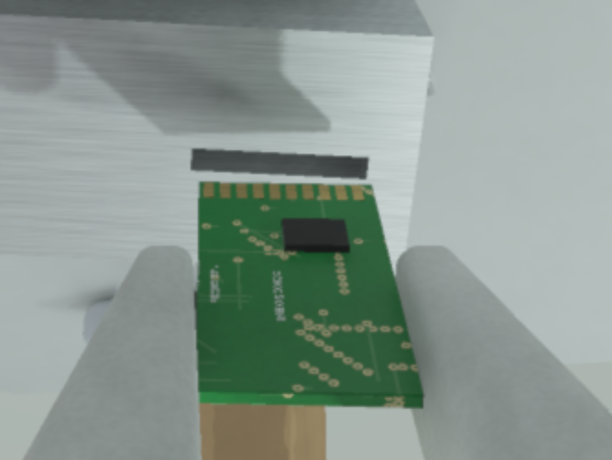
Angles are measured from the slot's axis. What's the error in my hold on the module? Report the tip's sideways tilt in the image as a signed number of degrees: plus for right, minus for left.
2°

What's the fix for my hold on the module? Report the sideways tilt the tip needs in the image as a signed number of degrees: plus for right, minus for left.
-2°

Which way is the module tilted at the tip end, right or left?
Right

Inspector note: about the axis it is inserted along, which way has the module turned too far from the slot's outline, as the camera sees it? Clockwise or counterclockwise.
counterclockwise

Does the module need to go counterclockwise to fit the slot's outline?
No

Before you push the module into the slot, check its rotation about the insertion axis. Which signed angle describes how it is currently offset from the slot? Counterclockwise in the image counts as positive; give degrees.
+3°

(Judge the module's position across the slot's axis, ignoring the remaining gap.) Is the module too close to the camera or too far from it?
Too close

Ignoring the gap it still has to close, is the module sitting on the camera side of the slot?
Yes

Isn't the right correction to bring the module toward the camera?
No
